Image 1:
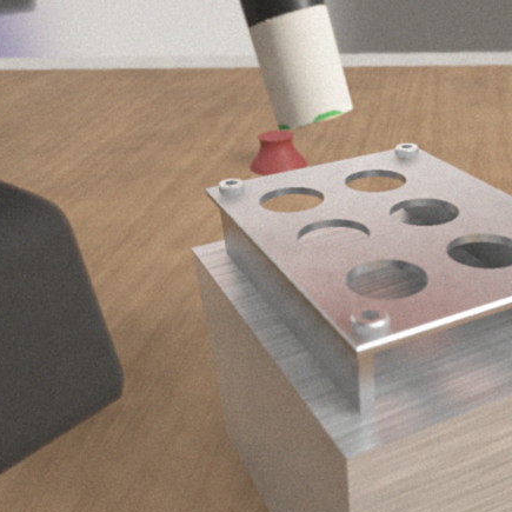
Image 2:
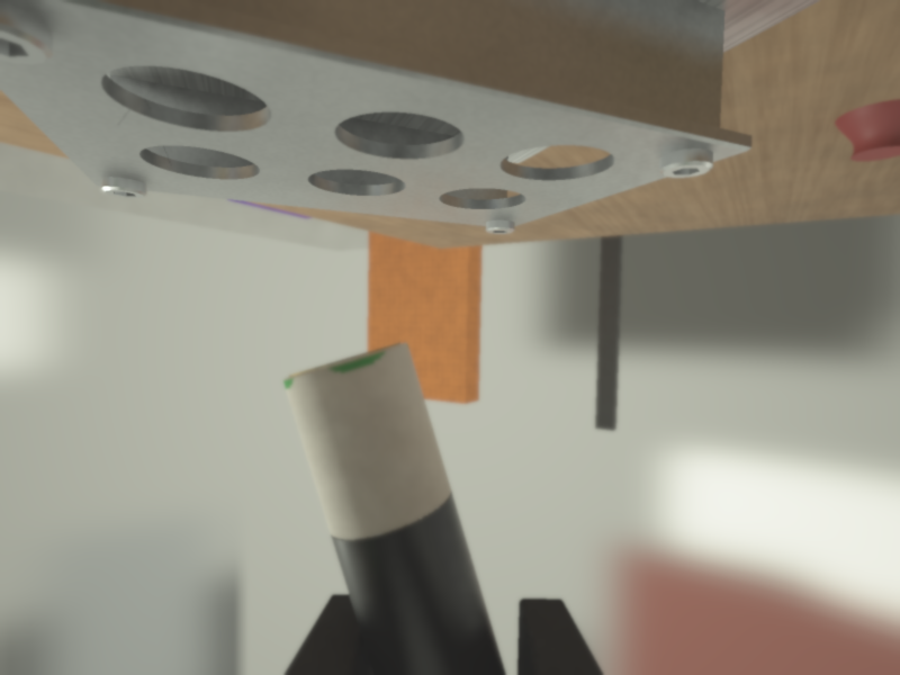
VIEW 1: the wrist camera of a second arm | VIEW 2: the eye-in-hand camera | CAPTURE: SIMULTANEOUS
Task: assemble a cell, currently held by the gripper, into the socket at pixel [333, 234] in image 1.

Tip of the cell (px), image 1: (316, 120)
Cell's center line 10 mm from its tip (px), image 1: (300, 64)
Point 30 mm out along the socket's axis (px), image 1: (326, 93)
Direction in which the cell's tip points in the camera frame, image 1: [0.27, 0.88, 0.39]
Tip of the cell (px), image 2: (345, 358)
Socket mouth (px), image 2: (400, 138)
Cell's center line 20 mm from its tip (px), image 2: (396, 525)
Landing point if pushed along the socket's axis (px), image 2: (348, 109)
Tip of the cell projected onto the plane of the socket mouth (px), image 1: (324, 254)

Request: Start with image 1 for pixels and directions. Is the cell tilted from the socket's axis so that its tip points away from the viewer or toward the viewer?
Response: Toward

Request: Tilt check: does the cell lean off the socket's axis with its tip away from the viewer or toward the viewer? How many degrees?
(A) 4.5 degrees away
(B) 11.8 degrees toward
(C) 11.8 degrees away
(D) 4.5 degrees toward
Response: B

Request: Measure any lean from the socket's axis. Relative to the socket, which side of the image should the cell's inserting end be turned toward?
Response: Left

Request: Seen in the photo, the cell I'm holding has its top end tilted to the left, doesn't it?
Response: Yes

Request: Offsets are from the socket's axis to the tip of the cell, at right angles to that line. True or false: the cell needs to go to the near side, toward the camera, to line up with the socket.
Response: False

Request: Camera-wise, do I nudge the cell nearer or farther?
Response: farther

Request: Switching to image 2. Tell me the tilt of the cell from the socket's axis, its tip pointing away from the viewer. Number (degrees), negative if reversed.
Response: +3.0

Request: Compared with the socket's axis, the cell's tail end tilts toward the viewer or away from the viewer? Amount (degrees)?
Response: 3.0 degrees toward

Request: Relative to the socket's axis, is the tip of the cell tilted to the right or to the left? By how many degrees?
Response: 17.3 degrees left

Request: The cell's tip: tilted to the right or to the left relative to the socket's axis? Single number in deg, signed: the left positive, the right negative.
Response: +17.3

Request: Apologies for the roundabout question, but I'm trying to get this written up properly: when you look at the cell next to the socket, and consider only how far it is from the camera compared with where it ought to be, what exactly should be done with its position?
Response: Move it farther from the camera

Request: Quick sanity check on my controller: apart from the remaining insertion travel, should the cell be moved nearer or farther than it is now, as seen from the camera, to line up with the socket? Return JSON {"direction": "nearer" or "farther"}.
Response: {"direction": "farther"}
